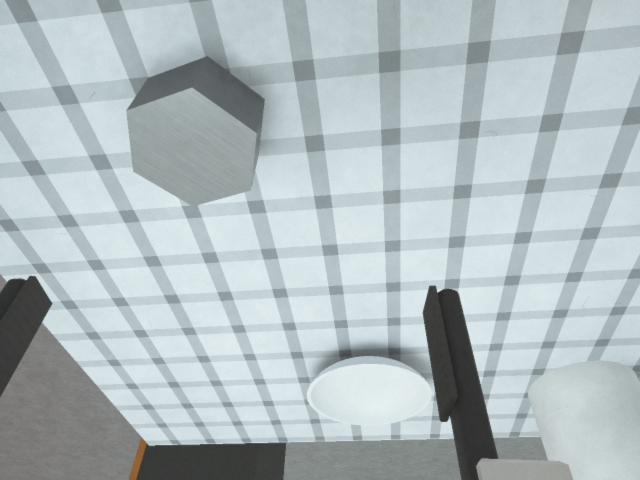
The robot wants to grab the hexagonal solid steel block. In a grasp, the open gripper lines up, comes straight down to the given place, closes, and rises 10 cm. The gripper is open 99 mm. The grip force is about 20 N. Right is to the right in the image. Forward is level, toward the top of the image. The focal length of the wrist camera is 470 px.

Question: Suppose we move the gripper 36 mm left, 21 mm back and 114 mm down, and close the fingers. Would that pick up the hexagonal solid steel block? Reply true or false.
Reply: true
